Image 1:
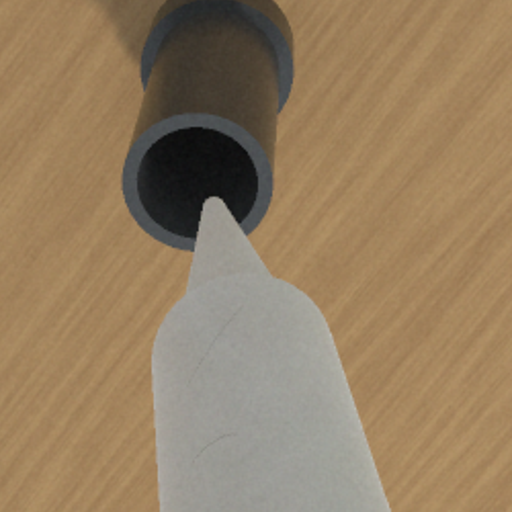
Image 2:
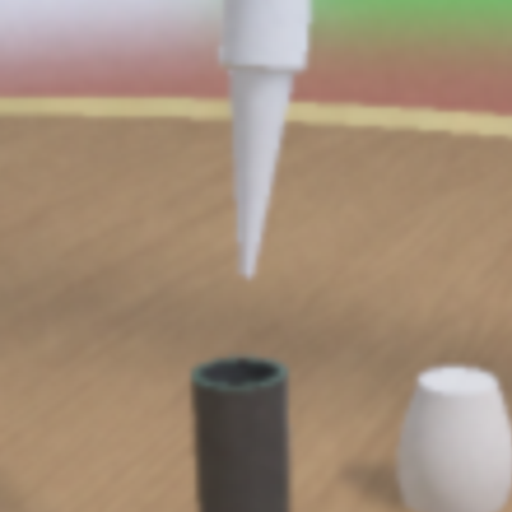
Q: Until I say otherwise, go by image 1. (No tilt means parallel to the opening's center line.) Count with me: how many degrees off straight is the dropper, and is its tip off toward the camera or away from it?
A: 7 degrees, away from the camera.
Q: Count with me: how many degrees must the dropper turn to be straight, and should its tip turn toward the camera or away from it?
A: 7 degrees, toward the camera.
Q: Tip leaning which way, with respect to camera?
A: Away from the camera.
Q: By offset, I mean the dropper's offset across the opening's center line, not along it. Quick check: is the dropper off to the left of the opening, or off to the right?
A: It's off to the right.
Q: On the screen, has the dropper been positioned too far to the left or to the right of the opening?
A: It has been positioned too far to the right.
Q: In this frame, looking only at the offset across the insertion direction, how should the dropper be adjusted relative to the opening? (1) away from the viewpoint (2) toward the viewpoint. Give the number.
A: 1
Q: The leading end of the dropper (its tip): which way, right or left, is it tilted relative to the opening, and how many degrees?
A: Left, 6°
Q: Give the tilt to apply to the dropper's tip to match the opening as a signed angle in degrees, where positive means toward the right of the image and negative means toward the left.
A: +6°
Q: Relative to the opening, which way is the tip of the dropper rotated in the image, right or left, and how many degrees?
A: Left, 6 degrees
